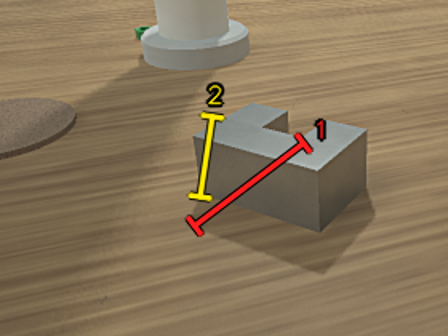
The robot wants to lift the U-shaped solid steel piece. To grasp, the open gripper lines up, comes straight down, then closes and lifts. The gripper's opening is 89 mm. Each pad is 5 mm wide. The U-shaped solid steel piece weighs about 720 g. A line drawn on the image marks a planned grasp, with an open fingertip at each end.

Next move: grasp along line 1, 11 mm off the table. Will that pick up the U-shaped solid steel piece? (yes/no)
yes
